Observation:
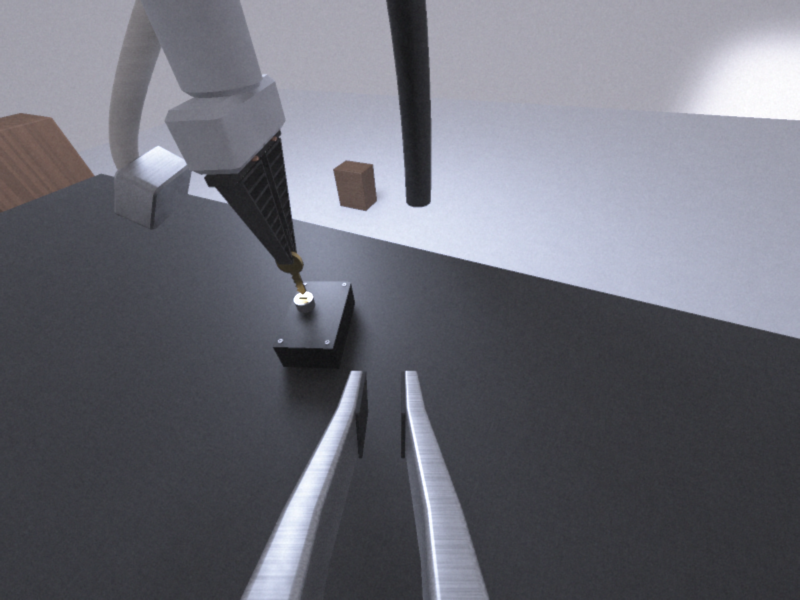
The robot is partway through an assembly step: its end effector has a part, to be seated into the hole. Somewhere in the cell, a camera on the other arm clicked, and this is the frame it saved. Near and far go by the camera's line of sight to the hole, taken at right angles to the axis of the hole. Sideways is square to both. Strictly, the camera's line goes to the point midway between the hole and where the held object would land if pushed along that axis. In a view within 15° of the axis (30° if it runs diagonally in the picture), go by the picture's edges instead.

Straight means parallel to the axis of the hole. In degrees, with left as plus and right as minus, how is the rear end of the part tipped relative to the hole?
+2°

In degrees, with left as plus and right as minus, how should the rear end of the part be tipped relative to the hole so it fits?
-2°

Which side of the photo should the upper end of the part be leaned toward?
The right.

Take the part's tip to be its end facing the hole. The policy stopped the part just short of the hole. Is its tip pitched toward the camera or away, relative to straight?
Its tip is pitched away from the camera.

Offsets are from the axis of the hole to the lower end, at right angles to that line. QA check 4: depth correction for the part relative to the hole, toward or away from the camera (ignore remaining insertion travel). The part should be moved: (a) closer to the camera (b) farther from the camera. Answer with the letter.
a
